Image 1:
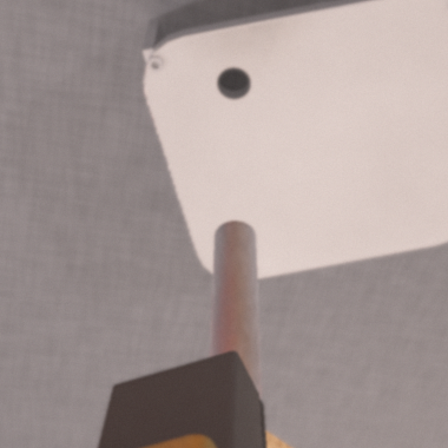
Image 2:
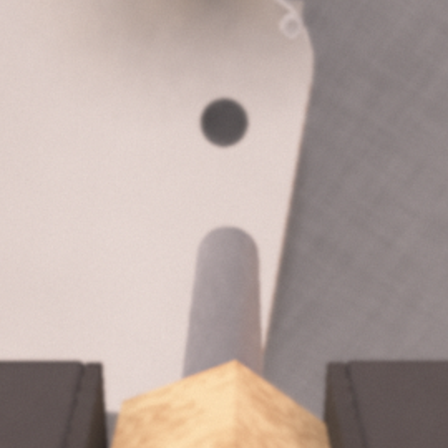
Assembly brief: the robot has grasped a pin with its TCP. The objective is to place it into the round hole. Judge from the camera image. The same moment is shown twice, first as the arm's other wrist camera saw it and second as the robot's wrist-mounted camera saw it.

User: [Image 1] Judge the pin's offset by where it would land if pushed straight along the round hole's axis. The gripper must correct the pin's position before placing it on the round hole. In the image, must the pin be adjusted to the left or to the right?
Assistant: To the right

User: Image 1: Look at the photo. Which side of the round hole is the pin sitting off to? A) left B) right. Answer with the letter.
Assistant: A

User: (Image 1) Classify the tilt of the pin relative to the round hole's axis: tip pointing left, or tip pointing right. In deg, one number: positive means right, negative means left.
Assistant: 1

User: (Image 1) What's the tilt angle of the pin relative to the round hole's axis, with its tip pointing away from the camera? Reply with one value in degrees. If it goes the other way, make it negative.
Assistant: -2

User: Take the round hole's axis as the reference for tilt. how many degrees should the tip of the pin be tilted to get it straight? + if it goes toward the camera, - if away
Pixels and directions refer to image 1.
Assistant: -2°
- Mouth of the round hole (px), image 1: (234, 83)
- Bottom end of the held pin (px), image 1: (235, 237)
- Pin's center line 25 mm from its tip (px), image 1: (235, 328)
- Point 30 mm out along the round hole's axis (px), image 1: (236, 135)
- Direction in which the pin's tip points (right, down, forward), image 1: [-0.08, -0.63, 0.77]
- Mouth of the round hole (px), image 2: (224, 123)
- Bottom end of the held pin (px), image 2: (227, 256)
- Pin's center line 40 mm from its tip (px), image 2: (221, 399)
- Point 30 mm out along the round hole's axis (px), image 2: (225, 170)
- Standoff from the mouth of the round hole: 71.2 mm
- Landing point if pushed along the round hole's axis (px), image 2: (223, 116)
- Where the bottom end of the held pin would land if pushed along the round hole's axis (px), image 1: (230, 85)
